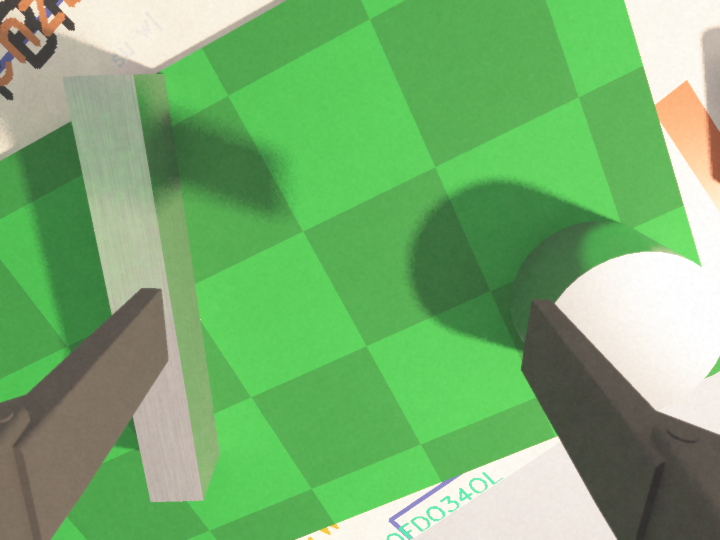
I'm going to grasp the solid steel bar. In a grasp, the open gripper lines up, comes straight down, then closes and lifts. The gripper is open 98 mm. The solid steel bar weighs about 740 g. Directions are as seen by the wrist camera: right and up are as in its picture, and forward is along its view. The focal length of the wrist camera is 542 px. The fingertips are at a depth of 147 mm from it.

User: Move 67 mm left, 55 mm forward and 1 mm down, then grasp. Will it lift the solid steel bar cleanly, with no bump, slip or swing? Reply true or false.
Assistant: true

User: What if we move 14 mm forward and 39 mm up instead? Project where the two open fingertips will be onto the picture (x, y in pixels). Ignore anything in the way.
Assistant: (182, 189) and (511, 200)

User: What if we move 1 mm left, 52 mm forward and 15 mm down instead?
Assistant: (214, 353) and (480, 360)

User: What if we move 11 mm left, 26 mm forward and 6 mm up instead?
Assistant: (160, 298) and (466, 307)

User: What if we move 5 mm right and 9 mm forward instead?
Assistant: (195, 322) and (535, 332)

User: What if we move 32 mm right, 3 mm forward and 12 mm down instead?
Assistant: (286, 367) and (637, 377)

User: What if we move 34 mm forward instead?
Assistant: (202, 315) and (494, 323)

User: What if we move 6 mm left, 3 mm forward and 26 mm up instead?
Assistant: (145, 228) and (499, 239)

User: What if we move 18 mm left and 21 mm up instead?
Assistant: (98, 248) and (459, 259)
